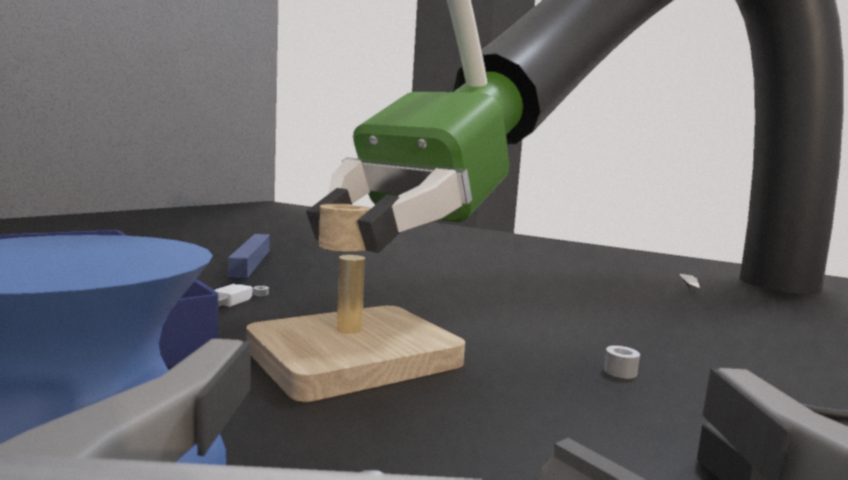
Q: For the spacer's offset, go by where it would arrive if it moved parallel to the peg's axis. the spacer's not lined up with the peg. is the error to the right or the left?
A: to the left
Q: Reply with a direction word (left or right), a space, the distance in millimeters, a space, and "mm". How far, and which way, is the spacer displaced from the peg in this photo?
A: left 4 mm
